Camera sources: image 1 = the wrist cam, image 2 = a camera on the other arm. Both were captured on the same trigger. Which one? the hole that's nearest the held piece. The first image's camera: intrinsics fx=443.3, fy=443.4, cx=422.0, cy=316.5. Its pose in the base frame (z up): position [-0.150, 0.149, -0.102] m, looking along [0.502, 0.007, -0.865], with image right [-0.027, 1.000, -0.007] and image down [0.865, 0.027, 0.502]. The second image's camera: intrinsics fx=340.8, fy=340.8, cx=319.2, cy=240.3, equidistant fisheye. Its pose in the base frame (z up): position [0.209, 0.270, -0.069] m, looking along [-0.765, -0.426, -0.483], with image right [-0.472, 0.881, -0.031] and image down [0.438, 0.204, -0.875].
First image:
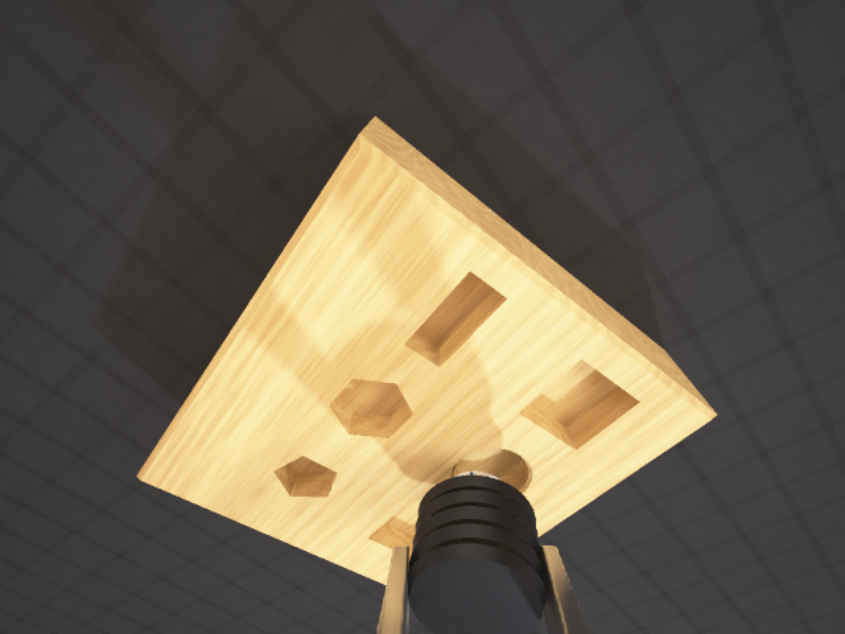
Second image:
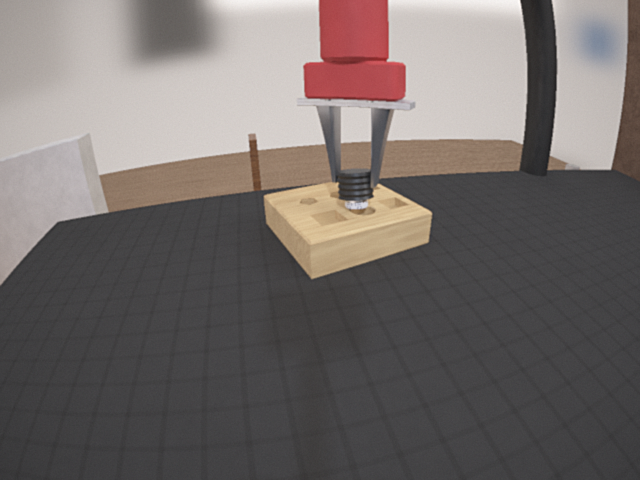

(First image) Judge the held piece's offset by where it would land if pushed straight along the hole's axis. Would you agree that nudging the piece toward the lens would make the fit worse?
No
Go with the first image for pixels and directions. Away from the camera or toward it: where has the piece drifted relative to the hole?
Away from it
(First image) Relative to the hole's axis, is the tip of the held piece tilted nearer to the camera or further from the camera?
further
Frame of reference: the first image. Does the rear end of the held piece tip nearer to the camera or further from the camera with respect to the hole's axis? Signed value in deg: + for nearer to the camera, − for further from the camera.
8
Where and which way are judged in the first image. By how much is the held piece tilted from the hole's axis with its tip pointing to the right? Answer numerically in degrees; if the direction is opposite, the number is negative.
5
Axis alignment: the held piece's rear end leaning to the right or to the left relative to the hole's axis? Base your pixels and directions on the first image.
left
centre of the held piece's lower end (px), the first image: (476, 497)
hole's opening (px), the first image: (491, 477)
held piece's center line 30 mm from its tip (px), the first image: (474, 599)
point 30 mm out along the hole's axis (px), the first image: (507, 584)
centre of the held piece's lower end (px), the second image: (356, 206)
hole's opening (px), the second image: (362, 209)
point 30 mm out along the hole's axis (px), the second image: (363, 177)
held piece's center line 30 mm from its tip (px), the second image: (354, 172)
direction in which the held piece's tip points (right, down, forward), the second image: [0.07, 0.94, 0.33]
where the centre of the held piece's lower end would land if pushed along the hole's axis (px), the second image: (356, 210)
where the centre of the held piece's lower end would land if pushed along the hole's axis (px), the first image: (474, 486)
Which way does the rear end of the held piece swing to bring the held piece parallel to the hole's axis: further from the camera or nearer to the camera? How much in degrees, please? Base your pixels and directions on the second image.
nearer, 9°
